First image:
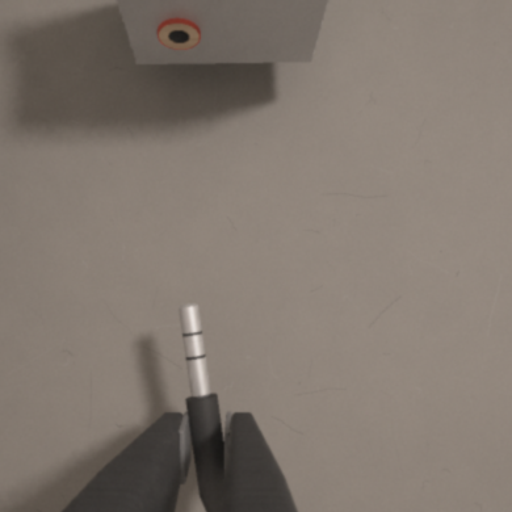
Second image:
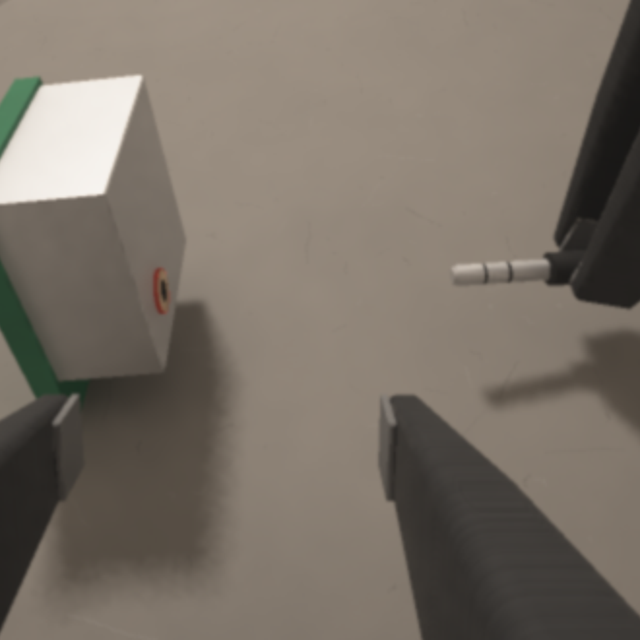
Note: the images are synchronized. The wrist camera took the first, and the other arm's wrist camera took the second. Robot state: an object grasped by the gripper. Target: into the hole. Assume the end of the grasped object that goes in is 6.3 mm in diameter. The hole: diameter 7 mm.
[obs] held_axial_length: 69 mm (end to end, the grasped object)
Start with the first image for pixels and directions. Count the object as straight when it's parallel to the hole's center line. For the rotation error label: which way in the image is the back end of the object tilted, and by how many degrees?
Right, 6.5°
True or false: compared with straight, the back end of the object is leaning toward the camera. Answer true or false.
false
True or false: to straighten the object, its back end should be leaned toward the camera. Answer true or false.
true
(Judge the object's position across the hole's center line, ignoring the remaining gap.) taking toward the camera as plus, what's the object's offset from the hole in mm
-4 mm
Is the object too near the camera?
No
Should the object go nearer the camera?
Yes
